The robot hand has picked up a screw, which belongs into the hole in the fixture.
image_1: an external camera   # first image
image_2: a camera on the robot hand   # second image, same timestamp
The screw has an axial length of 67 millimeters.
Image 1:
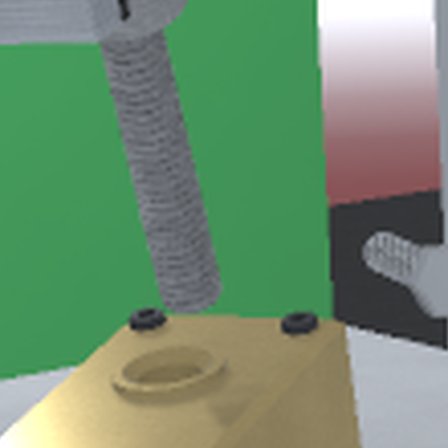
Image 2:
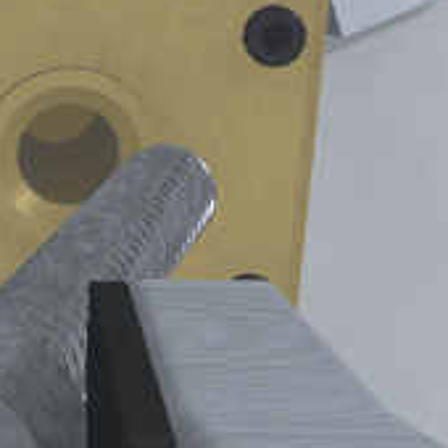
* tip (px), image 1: (192, 294)
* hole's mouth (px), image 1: (167, 365)
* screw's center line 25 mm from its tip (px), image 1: (163, 174)
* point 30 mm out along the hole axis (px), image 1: (140, 187)
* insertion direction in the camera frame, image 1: [0.09, 0.95, 0.29]
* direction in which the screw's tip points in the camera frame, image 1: [0.07, 0.80, 0.60]
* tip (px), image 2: (167, 192)
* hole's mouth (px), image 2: (69, 158)
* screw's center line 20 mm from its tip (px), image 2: (111, 257)
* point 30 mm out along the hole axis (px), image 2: (86, 224)
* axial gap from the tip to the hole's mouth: 8.3 mm
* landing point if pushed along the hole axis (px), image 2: (158, 175)
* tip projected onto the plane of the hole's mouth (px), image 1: (199, 342)
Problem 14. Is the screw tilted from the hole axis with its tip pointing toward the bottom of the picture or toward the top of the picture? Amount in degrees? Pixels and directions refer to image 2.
5° up
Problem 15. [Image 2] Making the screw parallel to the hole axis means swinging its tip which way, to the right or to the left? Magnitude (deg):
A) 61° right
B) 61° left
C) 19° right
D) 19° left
D
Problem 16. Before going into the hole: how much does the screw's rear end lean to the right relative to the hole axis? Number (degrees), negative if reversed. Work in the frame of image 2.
-19
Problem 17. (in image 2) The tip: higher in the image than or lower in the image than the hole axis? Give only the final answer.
lower
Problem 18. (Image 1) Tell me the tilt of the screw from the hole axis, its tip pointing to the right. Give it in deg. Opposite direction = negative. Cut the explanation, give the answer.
4
